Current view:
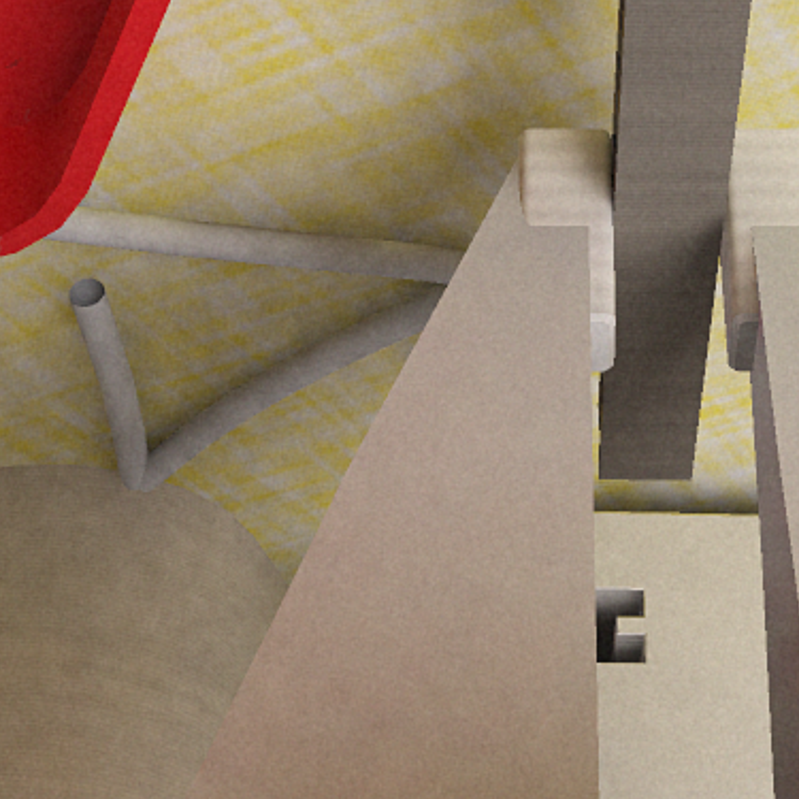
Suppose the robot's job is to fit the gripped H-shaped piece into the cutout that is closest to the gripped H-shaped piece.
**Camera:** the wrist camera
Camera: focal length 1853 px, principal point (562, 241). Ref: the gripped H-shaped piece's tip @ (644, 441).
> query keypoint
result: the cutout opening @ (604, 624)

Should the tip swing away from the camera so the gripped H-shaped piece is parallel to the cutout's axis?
yes
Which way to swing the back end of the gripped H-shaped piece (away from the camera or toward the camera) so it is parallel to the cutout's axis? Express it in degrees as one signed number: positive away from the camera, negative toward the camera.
-2
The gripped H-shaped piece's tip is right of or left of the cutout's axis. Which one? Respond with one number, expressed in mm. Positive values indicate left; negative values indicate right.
-1.5
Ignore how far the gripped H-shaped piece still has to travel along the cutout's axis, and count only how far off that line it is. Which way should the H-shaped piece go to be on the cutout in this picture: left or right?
left
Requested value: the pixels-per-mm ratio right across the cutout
8.6
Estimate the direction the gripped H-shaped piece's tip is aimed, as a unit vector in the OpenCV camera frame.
[-0.02, 0.64, 0.77]
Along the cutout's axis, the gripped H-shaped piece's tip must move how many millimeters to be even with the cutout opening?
40.8 mm
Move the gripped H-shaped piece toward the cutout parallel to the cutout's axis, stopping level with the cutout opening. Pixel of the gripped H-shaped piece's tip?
(617, 624)
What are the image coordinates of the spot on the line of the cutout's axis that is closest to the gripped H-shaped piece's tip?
(628, 440)
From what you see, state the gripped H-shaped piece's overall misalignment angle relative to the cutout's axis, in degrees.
3°
